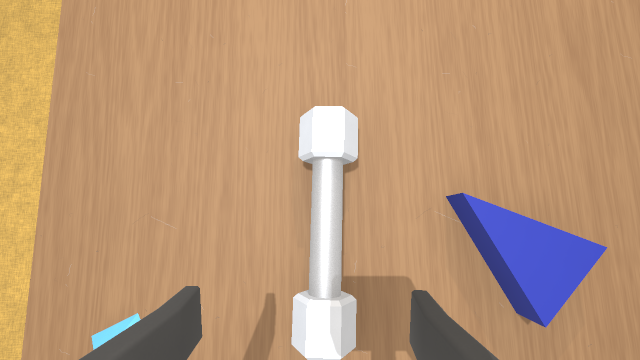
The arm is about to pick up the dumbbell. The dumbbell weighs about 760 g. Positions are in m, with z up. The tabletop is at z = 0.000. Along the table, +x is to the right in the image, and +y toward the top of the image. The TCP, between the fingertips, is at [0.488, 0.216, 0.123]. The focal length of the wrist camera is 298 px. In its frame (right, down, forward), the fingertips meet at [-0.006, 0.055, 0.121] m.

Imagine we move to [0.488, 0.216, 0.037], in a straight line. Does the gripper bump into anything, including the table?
No.

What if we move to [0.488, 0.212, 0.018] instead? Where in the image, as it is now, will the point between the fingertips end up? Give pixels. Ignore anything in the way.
[316, 277]

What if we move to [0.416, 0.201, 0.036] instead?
[212, 298]

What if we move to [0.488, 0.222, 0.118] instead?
[305, 296]

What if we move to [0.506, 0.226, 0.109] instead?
[347, 282]
